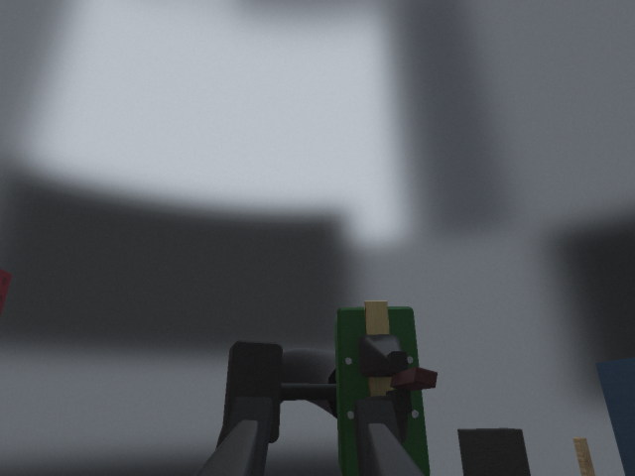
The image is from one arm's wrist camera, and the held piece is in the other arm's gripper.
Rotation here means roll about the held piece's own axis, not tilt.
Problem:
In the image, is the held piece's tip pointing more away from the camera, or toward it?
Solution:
toward
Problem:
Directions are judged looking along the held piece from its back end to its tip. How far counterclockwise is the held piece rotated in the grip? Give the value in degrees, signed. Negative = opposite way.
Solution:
+16.2
